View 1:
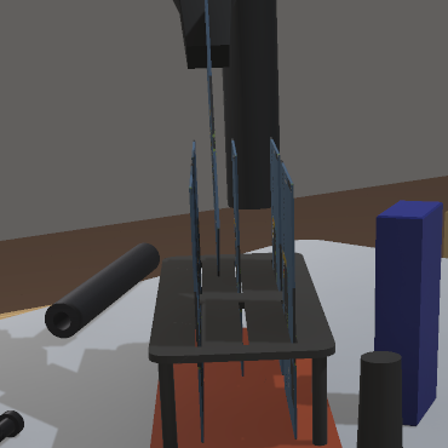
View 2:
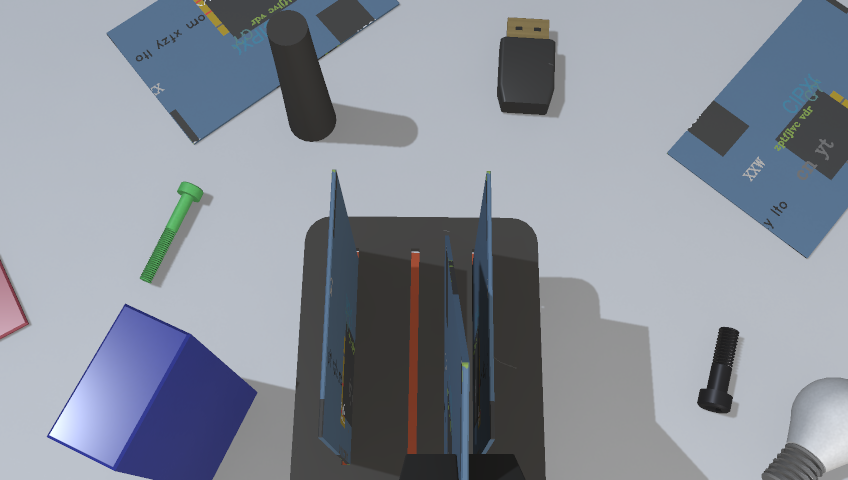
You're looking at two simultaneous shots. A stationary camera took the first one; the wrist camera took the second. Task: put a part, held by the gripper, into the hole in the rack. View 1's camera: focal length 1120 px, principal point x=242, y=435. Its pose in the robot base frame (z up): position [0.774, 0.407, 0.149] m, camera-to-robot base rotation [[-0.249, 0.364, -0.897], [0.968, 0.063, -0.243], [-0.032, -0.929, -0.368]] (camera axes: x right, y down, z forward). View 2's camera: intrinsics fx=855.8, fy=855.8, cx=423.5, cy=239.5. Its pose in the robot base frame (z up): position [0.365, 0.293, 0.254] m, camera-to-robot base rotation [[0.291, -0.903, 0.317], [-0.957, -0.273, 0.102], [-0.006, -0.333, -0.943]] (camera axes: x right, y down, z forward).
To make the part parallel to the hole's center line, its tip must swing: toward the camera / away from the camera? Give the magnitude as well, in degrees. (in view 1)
away, 30 degrees

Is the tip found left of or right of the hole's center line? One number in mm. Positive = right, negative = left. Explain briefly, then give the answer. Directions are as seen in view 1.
Tip at x=218, y=254, hole at x=243, y=322
Gap along the axis ≈ 23.2 mm
Pushed straight in, it lands at x=221, y=319
Its miss has a component of 22.3 px left
Scale that way ≈ 2.83 px/mm
Offset = 22.3 / 2.83 = 7.9 mm
Answer: -7.9

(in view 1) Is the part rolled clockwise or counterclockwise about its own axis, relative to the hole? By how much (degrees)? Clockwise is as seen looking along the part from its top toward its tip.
counterclockwise, 1 degree

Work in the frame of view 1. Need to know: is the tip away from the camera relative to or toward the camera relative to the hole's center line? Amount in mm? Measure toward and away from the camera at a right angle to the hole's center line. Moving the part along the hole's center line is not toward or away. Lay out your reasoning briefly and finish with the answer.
View 1: tip at x=218, y=254, hole at x=243, y=322
View 2: tip at x=446, y=354, hole at x=413, y=352
Let g be the gap along the axis, d the offset away from view 1's camera, and s the offset to the right in view 1
s ≈ -7.9 mm
In view 1 it looks 23.7 mm out along the axis: 0.96 g + 0.27 d = 23.7
In view 2 it looks -1.0 mm out along the axis: 0.21 g - 0.97 d + 0.11 s = -1.0
Solving: g = 23.2 mm, d = 5.2 mm
Answer: away, 5.2 mm
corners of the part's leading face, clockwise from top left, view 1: x=217, y=230, x=219, y=230, x=220, y=275, x=217, y=275
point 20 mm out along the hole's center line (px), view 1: x=241, y=266
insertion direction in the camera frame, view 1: [0.03, 0.93, 0.37]
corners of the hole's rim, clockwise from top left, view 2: x=411, y=249, x=419, y=249, x=416, y=464, x=407, y=464
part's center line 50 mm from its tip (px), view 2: x=454, y=448
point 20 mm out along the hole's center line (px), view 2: x=412, y=334
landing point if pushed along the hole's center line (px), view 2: x=444, y=373

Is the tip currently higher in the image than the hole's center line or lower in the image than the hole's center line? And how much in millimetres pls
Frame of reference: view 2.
lower, 5.3 mm

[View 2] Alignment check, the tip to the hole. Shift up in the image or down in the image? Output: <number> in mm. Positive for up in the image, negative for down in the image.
5.3
